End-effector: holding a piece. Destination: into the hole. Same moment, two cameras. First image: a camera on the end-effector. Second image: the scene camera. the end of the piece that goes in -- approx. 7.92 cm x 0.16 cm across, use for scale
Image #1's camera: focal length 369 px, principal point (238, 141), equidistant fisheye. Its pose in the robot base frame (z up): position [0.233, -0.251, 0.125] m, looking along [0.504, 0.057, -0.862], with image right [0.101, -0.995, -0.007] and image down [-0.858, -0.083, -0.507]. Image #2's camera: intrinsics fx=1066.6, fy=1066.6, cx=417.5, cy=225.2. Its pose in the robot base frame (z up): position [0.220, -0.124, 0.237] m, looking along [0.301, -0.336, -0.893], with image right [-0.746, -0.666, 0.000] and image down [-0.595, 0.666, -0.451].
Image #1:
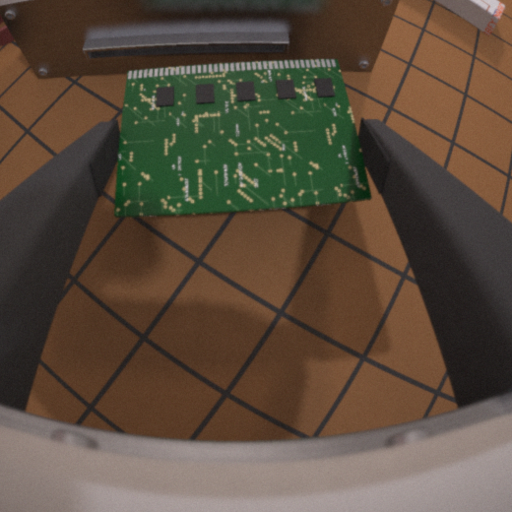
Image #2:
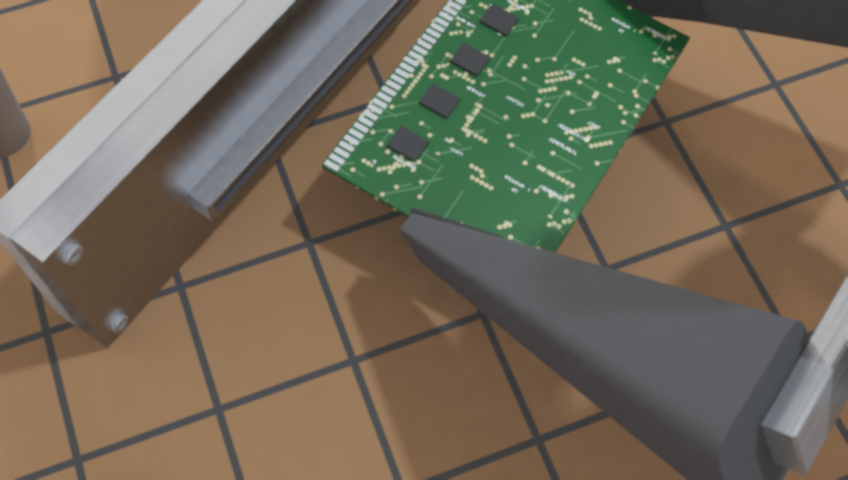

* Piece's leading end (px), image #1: (233, 63)
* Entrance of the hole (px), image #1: (182, 50)
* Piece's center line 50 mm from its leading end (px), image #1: (243, 192)
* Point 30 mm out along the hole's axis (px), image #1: (175, 110)
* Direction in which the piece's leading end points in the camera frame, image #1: [-0.07, -0.88, 0.47]
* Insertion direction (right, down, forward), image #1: [-0.01, -0.86, 0.51]
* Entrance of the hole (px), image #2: (324, 88)
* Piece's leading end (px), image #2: (413, 46)
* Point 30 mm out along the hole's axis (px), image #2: (425, 151)
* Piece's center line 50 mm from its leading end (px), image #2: (593, 144)
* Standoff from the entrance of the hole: 11.9 mm
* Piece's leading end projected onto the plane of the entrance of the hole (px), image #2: (374, 23)
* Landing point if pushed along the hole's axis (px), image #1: (233, 41)
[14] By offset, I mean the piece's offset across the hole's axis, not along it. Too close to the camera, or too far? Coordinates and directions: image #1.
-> Too close.
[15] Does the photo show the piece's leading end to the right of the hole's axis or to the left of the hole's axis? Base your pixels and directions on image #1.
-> Right
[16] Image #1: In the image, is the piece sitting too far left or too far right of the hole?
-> Right
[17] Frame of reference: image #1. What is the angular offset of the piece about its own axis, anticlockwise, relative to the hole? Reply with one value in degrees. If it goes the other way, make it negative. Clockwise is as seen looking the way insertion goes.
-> 0
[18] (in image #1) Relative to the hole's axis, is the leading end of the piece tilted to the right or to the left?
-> Left
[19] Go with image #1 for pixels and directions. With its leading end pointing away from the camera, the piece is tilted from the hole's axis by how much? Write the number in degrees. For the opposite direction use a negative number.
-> -2
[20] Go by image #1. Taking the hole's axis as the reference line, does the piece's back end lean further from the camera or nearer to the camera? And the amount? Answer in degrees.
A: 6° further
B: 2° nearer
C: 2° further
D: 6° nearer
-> C
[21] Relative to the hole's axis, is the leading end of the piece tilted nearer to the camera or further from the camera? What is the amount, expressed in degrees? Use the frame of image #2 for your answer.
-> Nearer, 4°
